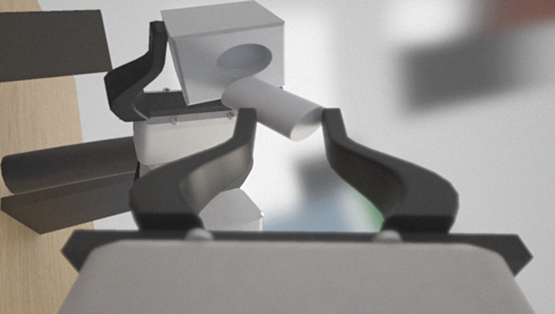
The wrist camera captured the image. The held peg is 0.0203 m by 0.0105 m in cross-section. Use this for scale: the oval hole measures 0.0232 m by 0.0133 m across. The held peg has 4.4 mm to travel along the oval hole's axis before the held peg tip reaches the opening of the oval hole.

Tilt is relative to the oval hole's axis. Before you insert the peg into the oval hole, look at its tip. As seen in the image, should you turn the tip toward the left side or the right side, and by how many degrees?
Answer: The right side, 24 degrees
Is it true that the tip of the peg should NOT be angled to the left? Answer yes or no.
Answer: yes
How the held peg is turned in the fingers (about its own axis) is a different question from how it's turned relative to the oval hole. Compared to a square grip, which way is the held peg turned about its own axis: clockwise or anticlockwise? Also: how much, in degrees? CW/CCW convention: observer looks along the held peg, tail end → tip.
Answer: 0°
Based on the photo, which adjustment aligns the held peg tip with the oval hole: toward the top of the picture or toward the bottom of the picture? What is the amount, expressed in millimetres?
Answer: up, 10 mm
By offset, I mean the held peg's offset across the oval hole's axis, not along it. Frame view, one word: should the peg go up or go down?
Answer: up
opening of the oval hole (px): [245, 60]
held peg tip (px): [240, 91]
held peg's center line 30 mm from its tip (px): [297, 117]
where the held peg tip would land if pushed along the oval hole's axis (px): [237, 86]
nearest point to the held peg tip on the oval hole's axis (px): [248, 64]
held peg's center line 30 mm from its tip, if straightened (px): [266, 130]
